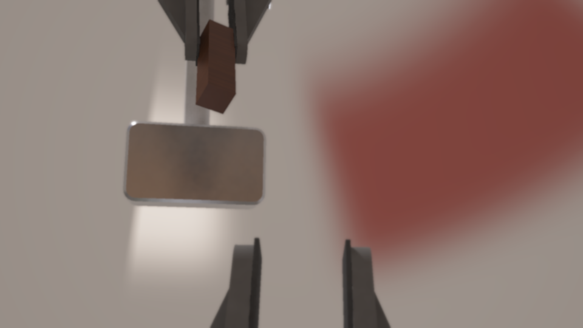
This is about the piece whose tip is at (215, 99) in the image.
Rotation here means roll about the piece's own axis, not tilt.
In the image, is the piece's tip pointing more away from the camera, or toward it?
Toward

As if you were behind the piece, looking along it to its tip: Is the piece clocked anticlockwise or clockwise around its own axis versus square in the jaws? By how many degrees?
Anticlockwise, 20 deg

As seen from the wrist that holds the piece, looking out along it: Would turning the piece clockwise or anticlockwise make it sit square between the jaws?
Clockwise

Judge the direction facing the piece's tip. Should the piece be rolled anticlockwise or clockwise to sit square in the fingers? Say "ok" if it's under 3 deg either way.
Anticlockwise
